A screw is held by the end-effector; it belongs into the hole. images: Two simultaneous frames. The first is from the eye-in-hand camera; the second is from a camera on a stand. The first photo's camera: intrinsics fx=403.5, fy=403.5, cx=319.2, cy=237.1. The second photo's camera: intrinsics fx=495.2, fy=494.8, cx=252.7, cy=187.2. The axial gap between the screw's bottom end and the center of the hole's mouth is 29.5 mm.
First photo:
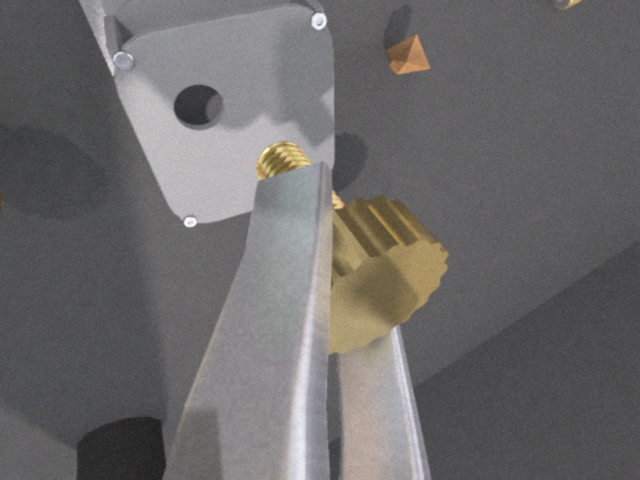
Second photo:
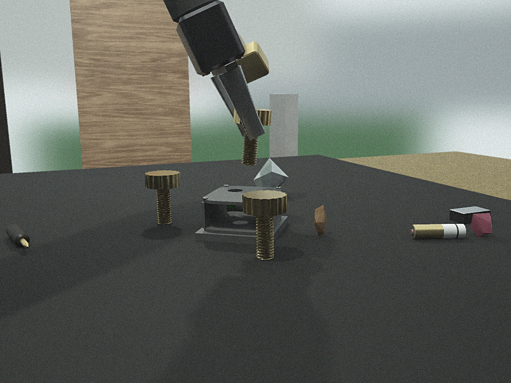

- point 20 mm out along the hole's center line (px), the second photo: (234, 172)
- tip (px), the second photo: (248, 164)
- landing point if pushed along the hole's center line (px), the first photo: (253, 113)
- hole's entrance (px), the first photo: (199, 108)
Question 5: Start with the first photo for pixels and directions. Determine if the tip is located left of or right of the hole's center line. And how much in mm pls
right, 15.9 mm
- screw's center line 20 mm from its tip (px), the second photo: (250, 145)
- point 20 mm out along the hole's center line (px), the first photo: (212, 141)
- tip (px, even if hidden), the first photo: (278, 162)
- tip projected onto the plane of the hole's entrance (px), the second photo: (249, 192)
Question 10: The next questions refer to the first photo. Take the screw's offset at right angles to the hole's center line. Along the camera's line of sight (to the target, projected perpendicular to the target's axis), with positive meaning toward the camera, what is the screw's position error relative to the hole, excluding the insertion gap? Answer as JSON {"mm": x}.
{"mm": -9.4}
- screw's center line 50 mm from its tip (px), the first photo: (361, 280)
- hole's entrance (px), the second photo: (235, 190)
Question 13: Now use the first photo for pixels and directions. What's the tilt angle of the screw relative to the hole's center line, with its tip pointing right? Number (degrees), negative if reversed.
-5
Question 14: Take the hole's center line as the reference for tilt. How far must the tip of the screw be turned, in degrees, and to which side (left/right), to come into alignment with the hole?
5 degrees, right
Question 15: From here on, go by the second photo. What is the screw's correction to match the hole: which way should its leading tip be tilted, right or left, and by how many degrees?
Right, 5 degrees
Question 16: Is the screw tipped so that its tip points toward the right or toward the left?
Its tip points toward the left.
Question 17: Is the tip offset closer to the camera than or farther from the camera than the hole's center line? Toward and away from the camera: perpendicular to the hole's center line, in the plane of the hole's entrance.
closer
